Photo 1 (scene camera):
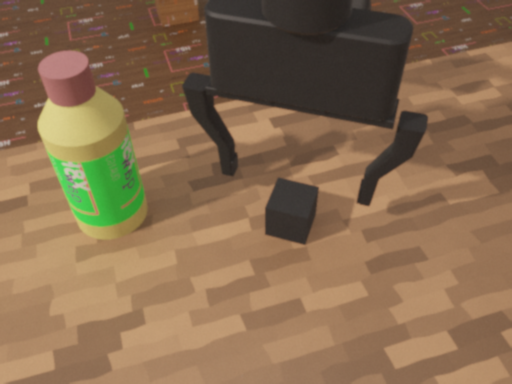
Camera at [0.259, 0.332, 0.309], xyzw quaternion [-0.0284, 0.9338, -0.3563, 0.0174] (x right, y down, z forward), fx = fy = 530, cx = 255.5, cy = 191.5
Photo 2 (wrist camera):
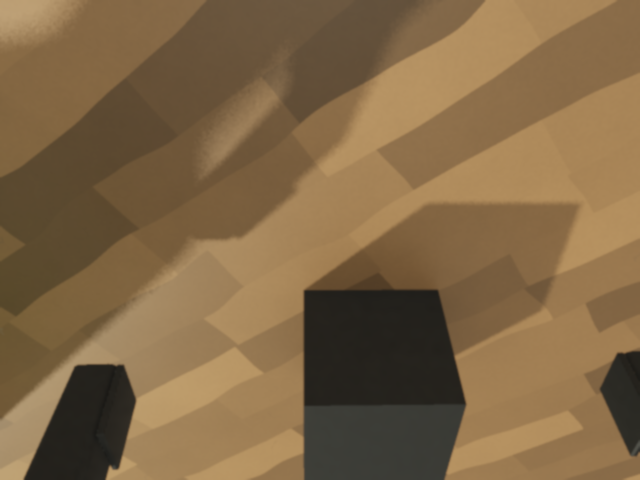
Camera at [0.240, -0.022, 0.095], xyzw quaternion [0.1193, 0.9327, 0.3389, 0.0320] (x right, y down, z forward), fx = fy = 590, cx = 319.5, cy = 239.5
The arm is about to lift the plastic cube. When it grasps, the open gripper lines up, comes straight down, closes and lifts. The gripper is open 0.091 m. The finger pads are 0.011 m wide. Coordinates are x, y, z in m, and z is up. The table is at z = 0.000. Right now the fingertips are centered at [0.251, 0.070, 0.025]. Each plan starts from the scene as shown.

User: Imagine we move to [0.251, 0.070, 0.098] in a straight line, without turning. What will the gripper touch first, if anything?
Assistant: Nothing

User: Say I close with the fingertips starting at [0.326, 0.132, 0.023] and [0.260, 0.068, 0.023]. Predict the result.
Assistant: A finger hits the plastic cube on the way in.

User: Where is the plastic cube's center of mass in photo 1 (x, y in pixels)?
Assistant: [291, 211]

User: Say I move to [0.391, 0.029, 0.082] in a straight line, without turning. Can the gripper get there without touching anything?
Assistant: Yes.

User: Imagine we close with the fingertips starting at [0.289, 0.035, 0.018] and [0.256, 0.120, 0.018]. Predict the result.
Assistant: It slips out as the fingers close.

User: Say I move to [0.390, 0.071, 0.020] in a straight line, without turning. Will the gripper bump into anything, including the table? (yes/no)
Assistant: yes

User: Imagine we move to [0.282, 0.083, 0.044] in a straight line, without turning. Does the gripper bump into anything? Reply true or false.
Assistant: false

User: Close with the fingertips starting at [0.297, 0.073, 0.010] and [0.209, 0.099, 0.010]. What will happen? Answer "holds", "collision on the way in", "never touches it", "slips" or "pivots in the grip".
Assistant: holds

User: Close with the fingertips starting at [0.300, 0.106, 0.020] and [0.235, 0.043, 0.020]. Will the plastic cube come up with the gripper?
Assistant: No.

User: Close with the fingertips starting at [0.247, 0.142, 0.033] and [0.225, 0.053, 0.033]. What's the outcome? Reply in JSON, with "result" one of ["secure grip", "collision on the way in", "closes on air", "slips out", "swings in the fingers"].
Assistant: {"result": "closes on air"}

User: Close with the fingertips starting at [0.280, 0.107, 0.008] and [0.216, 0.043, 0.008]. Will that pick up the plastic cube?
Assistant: Yes.

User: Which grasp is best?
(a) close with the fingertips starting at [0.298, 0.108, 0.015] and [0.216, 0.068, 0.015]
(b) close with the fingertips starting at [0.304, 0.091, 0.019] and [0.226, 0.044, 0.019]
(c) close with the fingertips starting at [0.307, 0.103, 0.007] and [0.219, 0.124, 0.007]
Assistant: (a)

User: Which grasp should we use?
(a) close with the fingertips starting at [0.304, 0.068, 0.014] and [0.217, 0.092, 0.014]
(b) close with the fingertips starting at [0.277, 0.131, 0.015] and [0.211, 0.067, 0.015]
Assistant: (a)
